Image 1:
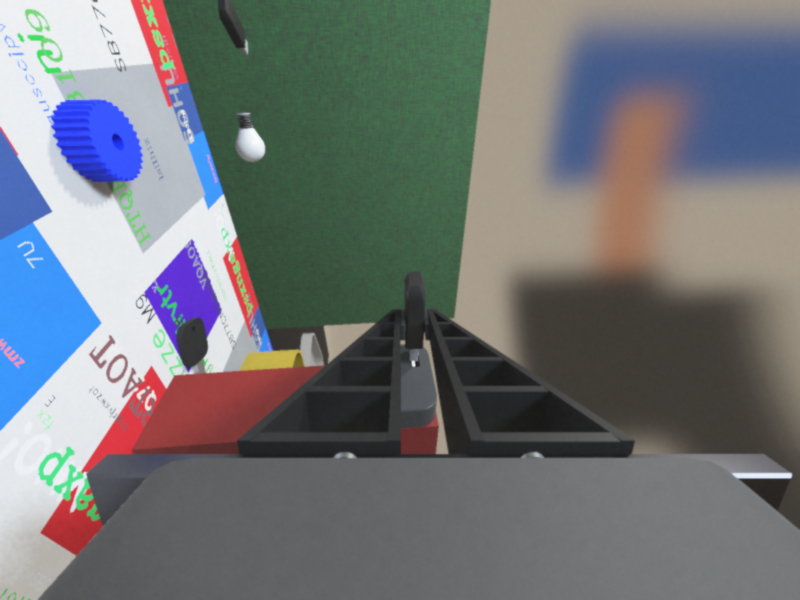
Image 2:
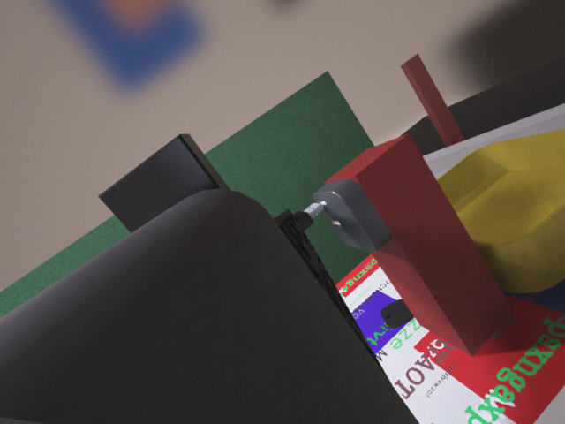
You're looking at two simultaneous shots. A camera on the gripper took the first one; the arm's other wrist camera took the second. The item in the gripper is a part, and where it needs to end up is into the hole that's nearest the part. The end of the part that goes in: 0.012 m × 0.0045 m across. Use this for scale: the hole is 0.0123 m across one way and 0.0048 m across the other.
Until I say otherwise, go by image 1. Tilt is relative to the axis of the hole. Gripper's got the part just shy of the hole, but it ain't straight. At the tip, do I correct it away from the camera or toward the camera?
Toward

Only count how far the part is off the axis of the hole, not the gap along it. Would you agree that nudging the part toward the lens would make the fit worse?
No
